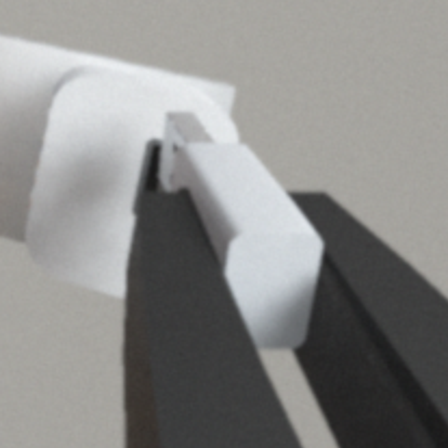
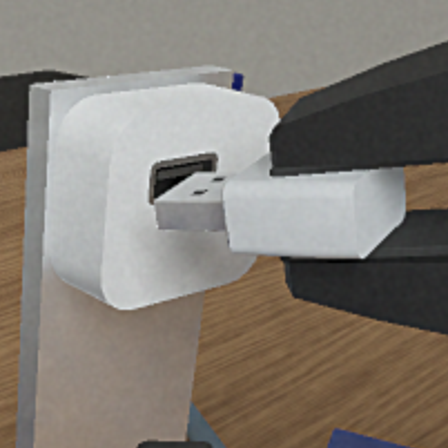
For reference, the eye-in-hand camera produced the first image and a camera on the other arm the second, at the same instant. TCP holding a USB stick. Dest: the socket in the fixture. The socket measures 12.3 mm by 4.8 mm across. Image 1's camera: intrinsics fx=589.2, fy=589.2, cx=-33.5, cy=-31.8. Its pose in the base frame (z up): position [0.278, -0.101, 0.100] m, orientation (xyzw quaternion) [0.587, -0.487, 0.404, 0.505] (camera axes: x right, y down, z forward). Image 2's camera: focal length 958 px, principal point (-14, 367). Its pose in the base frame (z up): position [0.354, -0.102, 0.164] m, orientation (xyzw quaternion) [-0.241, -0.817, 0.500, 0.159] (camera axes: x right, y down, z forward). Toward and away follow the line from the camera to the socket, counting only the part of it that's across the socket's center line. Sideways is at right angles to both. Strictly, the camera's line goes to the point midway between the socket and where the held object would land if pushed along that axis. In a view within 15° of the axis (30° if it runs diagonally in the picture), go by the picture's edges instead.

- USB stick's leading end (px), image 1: (175, 144)
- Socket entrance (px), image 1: (159, 181)
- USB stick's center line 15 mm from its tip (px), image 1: (213, 206)
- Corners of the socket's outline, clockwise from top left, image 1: (152, 143), (181, 150), (166, 220), (137, 212)
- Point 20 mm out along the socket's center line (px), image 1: (182, 230)
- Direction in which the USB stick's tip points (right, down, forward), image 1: [0.00, -0.26, 0.96]
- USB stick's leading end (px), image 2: (176, 201)
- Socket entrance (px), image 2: (183, 178)
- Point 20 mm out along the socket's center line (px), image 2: (282, 212)
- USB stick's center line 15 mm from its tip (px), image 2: (271, 201)
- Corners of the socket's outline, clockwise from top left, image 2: (155, 168), (213, 158), (209, 187), (152, 199)
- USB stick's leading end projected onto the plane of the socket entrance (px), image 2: (141, 188)
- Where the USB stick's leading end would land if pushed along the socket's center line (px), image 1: (167, 132)
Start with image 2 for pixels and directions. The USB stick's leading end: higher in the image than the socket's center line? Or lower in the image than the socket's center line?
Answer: Lower
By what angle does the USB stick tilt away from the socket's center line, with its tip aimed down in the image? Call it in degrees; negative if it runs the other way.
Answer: 16
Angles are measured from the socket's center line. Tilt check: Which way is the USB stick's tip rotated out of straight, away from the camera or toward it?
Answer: The tip is rotated 9° toward the camera.
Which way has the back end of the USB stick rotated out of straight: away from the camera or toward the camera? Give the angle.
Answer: Away from the camera, 9°
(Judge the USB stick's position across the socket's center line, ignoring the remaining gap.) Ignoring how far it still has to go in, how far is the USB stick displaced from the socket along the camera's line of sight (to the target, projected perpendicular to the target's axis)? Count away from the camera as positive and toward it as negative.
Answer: -7.9 mm
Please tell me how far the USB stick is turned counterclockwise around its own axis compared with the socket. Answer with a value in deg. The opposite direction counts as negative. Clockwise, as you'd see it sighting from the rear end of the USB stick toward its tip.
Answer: 10
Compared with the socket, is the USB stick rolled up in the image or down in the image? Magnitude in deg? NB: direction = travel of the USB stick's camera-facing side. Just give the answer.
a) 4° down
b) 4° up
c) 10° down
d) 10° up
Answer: c
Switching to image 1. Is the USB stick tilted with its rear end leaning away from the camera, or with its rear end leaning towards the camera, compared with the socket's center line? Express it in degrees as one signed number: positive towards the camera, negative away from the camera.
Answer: -19
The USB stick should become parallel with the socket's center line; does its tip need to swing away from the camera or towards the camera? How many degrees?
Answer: 19° away
